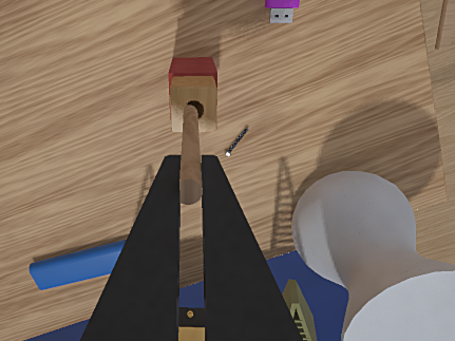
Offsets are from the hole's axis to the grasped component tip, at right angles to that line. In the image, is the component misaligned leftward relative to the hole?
Yes
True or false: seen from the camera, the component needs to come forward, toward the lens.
True
